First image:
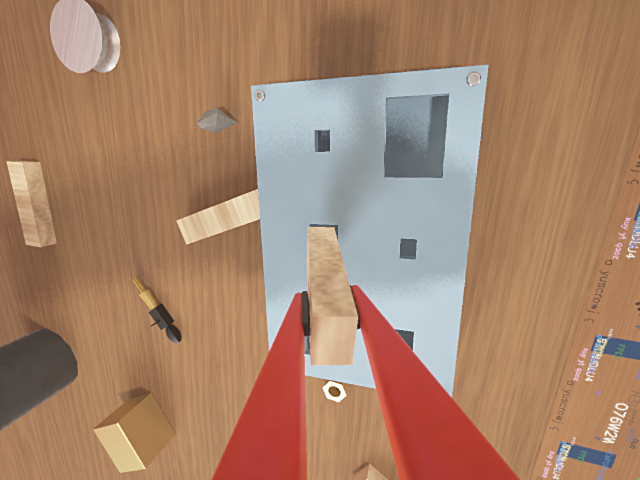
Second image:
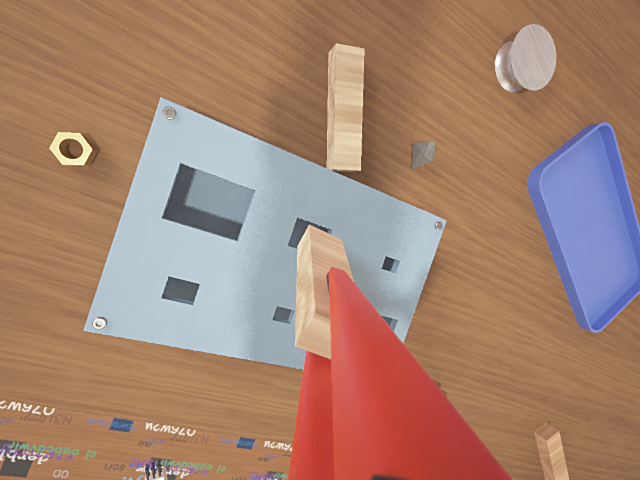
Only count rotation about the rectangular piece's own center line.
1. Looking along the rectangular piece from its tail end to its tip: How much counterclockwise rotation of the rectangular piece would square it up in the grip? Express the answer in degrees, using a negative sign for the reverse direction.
9
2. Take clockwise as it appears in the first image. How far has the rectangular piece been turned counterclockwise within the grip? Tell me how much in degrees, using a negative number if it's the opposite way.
-9
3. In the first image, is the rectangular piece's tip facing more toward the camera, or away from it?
away
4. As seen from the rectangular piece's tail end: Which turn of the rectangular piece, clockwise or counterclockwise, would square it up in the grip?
counterclockwise
